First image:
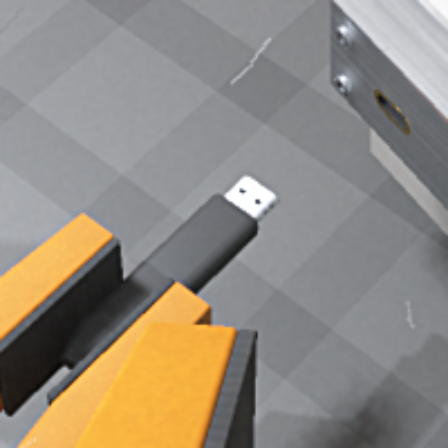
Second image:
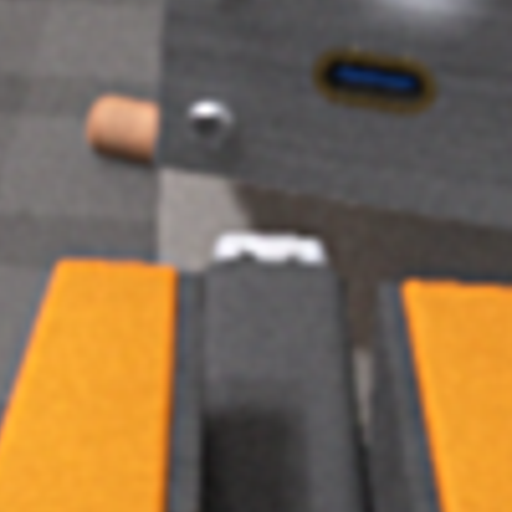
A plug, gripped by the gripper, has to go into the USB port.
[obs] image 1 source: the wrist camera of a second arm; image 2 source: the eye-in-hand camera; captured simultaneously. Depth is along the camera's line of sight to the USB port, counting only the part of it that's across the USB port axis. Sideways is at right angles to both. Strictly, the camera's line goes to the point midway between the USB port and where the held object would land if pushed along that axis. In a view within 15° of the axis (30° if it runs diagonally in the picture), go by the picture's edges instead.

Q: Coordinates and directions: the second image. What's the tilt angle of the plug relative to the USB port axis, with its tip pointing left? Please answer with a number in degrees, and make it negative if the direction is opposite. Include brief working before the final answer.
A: Tip at (269, 251)
30 mm back along its center line: (279, 448)
If it were straight, that would be at (155, 451)
The difference has a component of 106.0 px right
At about 15.82 px/mm, that's 106.0 / 15.82 = 6.7 mm
Its tail end leans asin(6.7 / 30) = 13° that way, so its tip points left
So: 13
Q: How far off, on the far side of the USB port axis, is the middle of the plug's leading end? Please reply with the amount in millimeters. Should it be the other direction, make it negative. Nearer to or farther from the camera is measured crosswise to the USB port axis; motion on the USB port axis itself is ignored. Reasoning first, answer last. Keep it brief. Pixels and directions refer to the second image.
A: The second image: tip at (269, 251), USB port at (374, 81)
The first image: tip at (262, 189), USB port at (392, 112)
Let g be the gap along the axis, d the offset away from the second image's camera, and s the offset to the right in the second image
s ≈ -0.6 mm
In the second image it looks 15.4 mm out along the axis: 0.42 g + 0.91 d = 15.4
In the first image it looks 27.6 mm out along the axis: 0.92 g + 0.38 d - 0.05 s = 27.6
Solving: g = 28.4 mm, d = 3.8 mm
So: 3.8
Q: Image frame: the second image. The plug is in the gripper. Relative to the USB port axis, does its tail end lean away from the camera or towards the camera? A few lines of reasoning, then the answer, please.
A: Tip at (269, 251)
30 mm back along its center line: (279, 448)
If it were straight, that would be at (155, 451)
The difference has a component of 58.1 px towards the camera
At about 13.04 px/mm, that's 58.1 / 13.04 = 4.5 mm
Its tail end leans asin(4.5 / 30) = 9° that way, so its tip points away from the camera
So: Towards
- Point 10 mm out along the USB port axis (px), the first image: (349, 137)
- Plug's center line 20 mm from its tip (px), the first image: (188, 259)
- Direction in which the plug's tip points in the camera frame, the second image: [0.07, -0.23, 0.97]
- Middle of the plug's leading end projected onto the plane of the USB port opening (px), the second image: (348, 114)
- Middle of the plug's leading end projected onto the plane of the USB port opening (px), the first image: (385, 115)
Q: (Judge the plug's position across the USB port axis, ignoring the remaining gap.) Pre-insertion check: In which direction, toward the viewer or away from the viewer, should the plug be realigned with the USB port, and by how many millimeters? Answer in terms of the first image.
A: Toward the viewer, 4.1 mm
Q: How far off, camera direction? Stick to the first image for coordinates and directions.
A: 4.1 mm too far from the camera.
